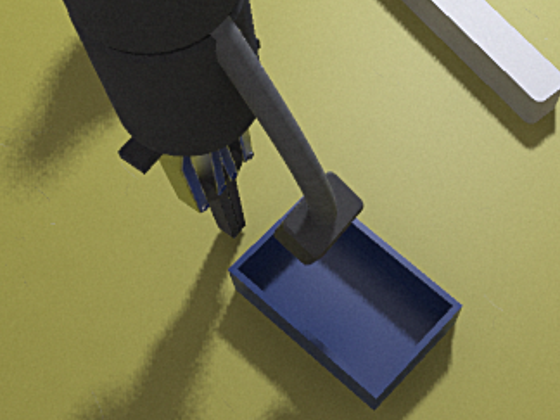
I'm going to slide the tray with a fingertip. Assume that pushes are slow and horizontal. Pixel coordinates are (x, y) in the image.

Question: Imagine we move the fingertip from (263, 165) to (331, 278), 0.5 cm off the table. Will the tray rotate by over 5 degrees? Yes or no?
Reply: No
